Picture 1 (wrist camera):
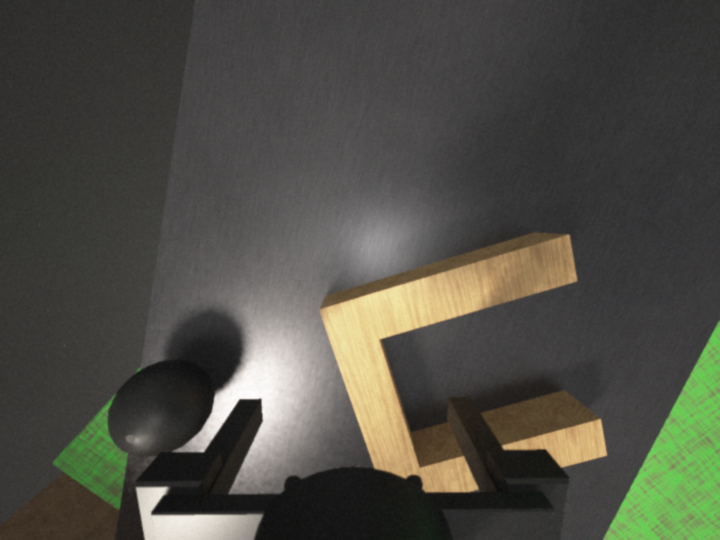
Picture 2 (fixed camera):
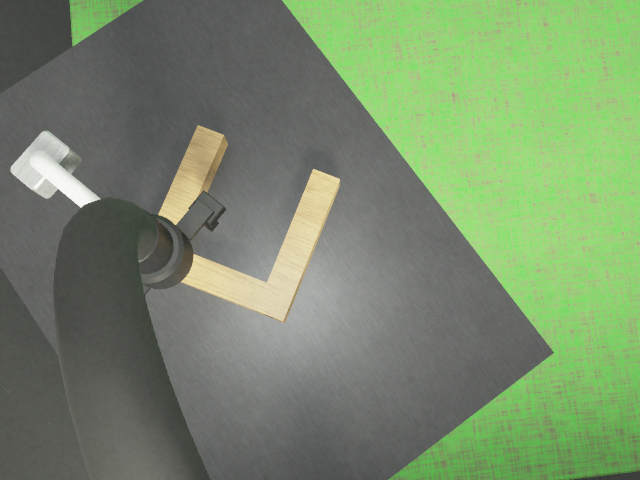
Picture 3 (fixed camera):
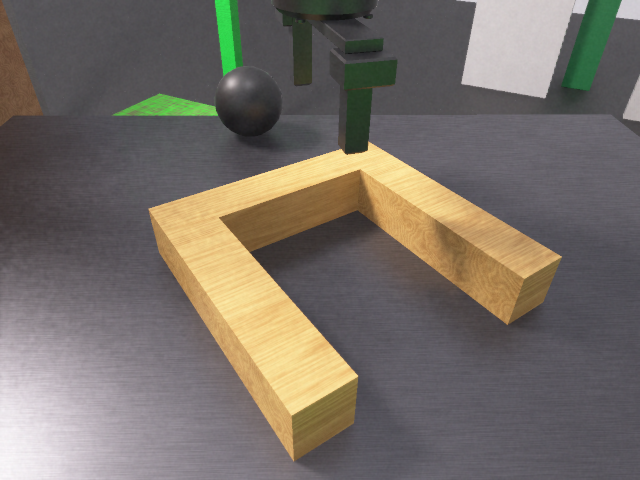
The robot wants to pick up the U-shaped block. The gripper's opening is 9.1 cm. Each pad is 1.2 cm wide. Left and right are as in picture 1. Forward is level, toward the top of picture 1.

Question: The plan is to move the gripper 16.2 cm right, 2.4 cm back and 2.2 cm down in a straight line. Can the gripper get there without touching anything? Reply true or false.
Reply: true
